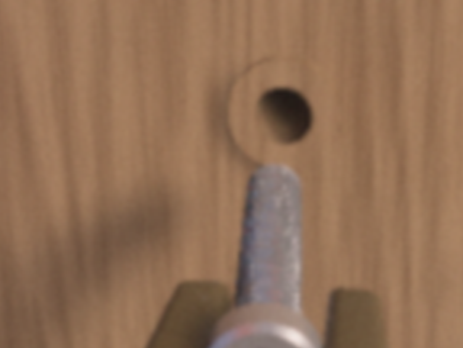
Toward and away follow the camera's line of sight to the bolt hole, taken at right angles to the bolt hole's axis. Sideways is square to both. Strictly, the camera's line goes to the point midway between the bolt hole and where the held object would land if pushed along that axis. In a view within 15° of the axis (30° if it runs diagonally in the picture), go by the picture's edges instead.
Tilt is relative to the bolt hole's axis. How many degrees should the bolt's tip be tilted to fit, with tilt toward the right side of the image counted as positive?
6.4°
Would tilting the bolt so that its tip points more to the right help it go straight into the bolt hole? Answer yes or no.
yes
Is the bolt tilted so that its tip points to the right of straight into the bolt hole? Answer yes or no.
no
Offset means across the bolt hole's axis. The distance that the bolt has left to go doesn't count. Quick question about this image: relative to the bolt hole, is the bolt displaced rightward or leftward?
It's displaced rightward.
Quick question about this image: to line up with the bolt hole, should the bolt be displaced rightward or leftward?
It should be displaced leftward.
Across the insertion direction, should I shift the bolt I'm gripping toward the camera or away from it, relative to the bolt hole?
I should shift it toward the camera.
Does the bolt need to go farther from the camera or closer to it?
Closer to the camera, by 3 mm.
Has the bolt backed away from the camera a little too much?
Yes
